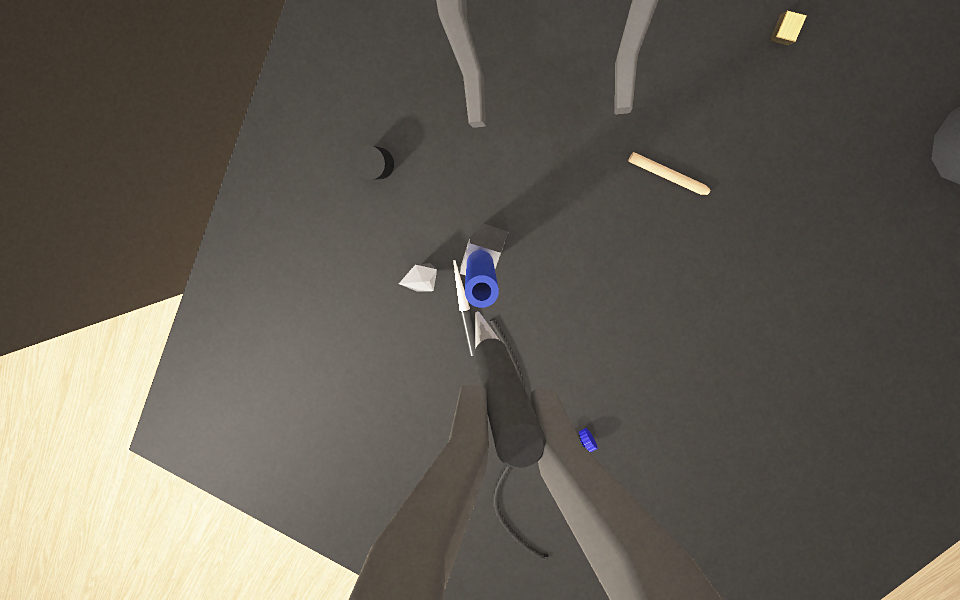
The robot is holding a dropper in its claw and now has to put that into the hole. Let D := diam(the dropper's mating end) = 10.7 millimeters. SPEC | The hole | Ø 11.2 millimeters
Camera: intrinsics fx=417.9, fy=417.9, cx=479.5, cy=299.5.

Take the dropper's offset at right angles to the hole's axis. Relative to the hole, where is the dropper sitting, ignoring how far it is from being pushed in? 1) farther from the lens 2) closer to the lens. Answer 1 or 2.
2

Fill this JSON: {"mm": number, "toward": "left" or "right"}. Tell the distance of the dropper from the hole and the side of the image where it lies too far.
{"mm": 3, "toward": "left"}

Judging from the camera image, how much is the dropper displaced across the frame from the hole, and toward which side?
3 mm toward the left

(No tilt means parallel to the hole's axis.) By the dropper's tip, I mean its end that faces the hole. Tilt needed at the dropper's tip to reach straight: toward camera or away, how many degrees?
Toward, 3°

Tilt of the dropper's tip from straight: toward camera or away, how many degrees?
Away, 3°

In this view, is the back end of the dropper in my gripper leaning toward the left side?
No

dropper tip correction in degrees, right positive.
5
